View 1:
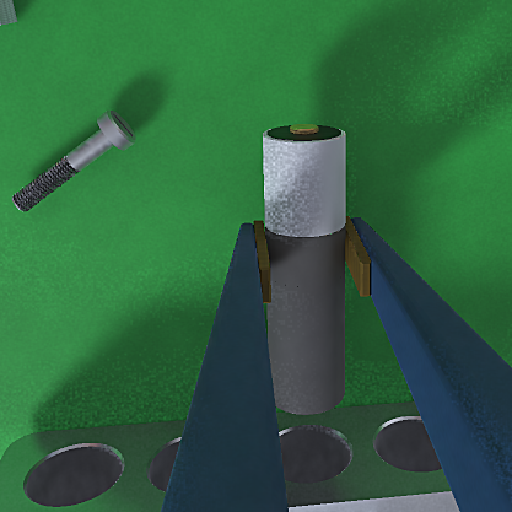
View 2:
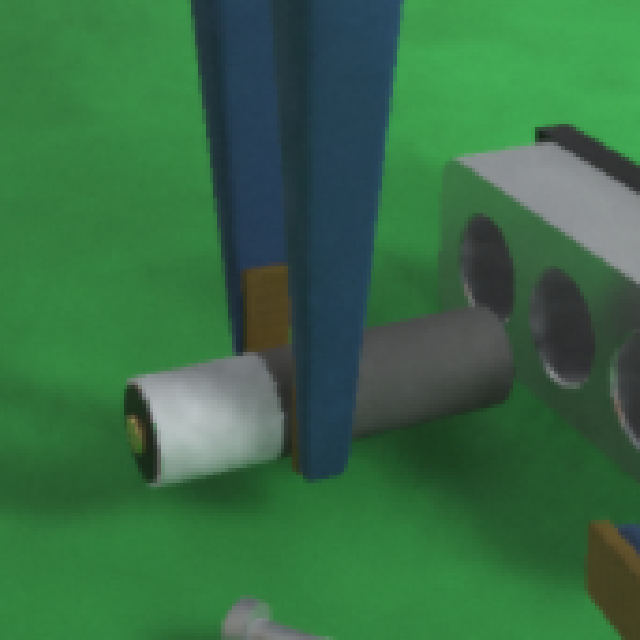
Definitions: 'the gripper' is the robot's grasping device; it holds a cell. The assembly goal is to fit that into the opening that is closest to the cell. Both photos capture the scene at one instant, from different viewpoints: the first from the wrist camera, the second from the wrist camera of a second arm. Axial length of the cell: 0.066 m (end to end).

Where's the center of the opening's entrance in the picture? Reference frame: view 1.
[308, 452]
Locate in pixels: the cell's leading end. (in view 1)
[307, 393]
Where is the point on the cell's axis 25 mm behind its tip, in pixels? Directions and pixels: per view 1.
[306, 298]
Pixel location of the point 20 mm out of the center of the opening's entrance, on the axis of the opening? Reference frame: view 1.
[307, 379]
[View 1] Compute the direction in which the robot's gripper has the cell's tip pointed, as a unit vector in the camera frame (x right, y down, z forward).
[-0.01, 0.97, 0.24]
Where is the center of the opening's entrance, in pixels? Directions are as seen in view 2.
[561, 328]
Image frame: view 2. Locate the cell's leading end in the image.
[489, 354]
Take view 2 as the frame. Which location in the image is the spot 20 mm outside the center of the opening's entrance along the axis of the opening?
[463, 349]
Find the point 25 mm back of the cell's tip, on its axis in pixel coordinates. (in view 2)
[362, 383]
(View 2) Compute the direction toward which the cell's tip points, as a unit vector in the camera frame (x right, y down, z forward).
[0.90, -0.21, 0.39]
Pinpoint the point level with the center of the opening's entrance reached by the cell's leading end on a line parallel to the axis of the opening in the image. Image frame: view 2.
[560, 338]
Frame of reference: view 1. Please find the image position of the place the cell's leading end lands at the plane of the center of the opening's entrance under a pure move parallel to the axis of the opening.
[307, 446]
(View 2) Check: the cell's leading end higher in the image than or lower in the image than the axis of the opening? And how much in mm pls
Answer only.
lower, 1.8 mm
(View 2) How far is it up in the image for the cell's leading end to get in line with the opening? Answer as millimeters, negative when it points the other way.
1.8
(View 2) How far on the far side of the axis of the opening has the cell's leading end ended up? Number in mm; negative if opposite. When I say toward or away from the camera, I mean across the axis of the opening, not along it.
1.2
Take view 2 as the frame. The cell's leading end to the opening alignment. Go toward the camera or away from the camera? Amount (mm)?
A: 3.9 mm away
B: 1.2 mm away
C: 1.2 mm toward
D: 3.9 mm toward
C
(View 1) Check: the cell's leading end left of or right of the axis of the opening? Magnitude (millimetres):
left, 0.1 mm
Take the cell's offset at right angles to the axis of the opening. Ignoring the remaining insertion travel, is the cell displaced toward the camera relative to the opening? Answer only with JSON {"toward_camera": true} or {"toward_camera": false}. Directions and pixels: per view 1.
{"toward_camera": false}
